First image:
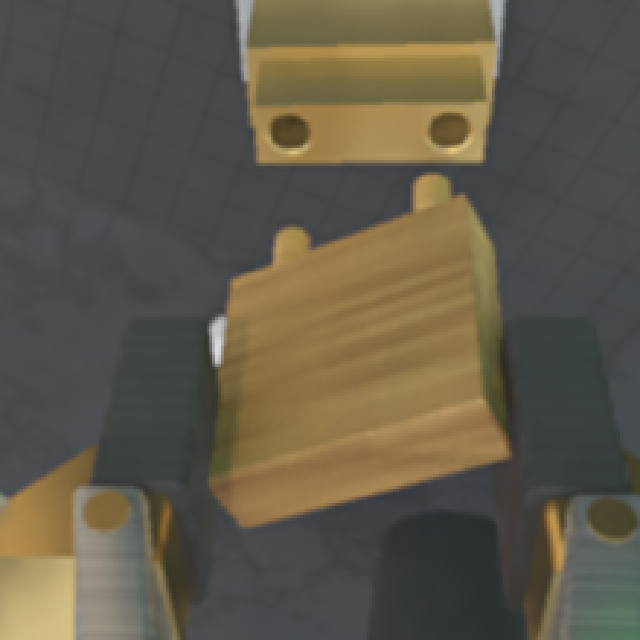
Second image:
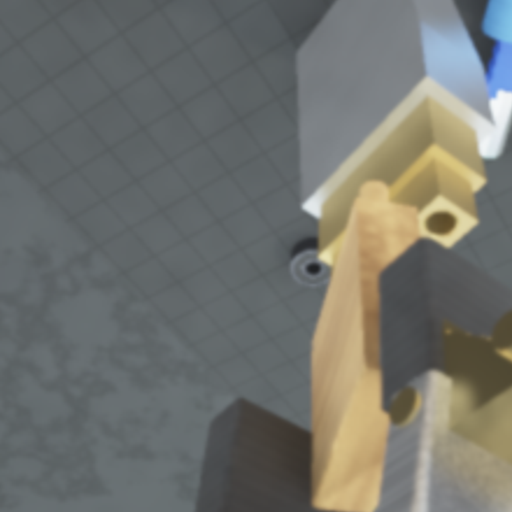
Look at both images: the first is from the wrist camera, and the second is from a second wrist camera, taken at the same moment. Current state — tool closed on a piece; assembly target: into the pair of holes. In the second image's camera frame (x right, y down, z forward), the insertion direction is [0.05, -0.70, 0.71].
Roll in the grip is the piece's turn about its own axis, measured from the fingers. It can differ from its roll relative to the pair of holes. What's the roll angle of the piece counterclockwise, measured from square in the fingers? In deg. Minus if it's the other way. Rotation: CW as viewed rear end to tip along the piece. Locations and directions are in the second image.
26

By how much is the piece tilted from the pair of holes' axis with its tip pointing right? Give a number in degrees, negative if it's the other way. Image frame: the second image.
-1

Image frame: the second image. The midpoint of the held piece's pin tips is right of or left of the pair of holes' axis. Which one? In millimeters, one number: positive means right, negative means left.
-8

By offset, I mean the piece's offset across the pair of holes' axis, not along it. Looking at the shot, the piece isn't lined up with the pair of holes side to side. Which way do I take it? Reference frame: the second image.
Right

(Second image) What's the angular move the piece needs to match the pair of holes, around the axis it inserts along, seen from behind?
26 degrees clockwise

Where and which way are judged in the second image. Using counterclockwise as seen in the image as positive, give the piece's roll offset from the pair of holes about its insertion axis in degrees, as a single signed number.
26

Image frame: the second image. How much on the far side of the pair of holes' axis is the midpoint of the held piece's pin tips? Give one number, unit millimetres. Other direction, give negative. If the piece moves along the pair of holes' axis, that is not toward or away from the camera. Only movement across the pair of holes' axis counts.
-8
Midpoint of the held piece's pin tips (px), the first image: [360, 213]
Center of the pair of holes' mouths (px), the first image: [369, 133]
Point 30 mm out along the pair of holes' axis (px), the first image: [368, 282]
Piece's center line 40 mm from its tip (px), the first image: [354, 427]
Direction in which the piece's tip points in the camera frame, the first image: [0.09, -0.67, 0.73]
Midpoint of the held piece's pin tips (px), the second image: [358, 238]
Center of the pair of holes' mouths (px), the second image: [401, 260]
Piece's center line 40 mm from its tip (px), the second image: [367, 413]
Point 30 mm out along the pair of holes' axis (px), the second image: [409, 381]
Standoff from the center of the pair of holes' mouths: 3 mm
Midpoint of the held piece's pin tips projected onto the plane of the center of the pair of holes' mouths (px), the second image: [358, 227]
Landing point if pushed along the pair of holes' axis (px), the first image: [360, 199]

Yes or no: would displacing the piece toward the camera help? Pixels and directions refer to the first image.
Yes

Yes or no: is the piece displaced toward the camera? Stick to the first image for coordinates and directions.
No

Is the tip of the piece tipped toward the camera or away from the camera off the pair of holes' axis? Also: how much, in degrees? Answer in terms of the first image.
Away, 1 degree
